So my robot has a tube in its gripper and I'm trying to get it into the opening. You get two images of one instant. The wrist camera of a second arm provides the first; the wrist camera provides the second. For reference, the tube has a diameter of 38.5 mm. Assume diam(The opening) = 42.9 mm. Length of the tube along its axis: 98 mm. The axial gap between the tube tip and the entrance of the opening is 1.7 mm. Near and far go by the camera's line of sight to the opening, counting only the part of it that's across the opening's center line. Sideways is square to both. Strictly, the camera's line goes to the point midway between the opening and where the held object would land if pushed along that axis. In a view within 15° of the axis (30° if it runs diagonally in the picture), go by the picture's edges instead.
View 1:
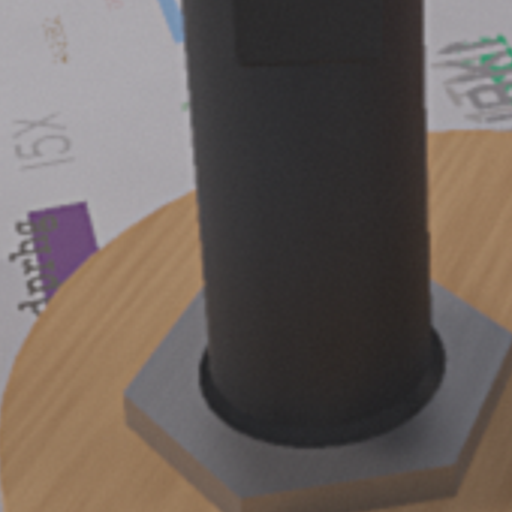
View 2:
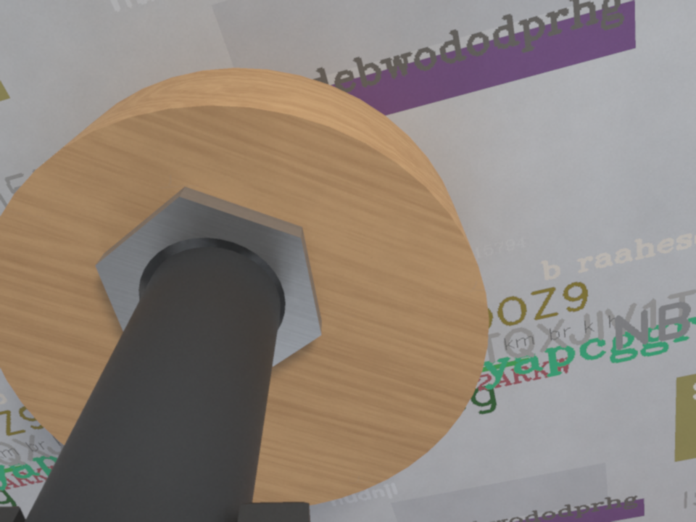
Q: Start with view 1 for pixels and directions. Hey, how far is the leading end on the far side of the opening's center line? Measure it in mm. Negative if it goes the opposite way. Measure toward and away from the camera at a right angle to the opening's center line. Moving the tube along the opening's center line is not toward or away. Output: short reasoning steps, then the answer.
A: View 1: leading end at (321, 352), opening at (322, 363)
View 2: leading end at (214, 304), opening at (212, 301)
Let g be the gap along the axis, d the offset away from view 1's camera, and s the offset to the right in view 1
s ≈ -0.1 mm
In view 1 it looks 1.8 mm out along the axis: 0.79 g + 0.62 d = 1.8
In view 2 it looks 0.7 mm across the axis (right is positive): 0.92 d + 0.4 s = 0.7
Solving: g = 1.6 mm, d = 0.8 mm
Final answer: 0.8
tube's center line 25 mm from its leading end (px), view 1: (315, 229)
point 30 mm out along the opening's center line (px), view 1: (315, 215)
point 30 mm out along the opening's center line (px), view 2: (190, 369)
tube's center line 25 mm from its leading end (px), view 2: (196, 360)
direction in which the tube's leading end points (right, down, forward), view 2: [-0.01, -0.51, 0.86]
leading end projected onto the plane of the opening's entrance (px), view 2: (215, 301)
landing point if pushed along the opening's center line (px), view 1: (321, 360)

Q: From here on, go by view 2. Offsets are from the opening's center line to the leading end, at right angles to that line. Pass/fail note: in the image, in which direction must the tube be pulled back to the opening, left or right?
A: Left

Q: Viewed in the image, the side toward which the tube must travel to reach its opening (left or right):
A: Left
